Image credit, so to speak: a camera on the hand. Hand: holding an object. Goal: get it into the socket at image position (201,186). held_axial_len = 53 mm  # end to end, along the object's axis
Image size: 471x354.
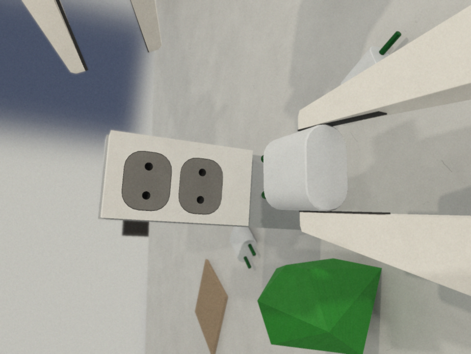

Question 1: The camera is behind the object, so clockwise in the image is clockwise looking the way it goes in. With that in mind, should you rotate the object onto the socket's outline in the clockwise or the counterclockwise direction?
Rotate it in the clockwise direction.
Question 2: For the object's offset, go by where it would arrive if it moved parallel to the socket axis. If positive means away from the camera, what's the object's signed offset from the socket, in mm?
+13.2 mm
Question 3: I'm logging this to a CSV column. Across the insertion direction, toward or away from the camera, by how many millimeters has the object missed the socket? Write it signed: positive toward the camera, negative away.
-13.2
